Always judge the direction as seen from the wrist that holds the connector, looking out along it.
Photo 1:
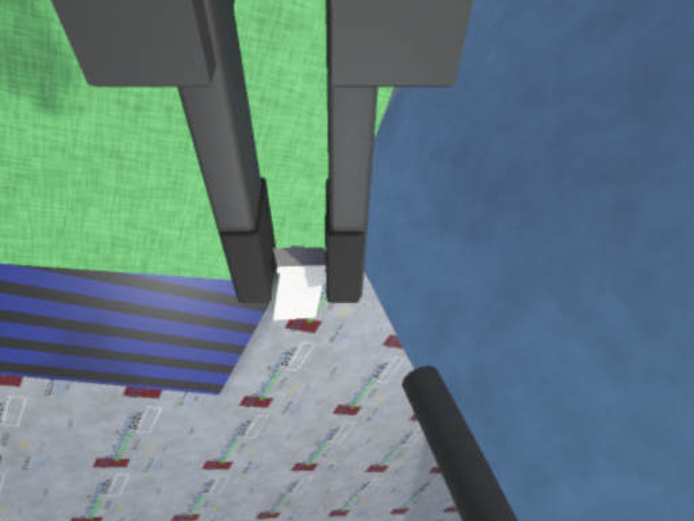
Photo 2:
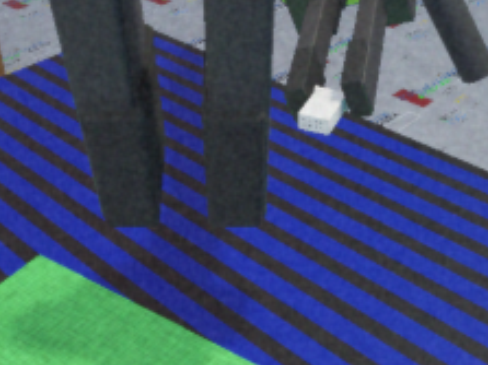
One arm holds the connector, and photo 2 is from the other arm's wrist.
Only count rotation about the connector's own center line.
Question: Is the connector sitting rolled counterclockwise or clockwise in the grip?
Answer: counterclockwise
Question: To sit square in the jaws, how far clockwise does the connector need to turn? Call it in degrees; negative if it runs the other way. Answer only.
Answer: +15
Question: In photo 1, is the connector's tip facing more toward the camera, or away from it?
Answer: away
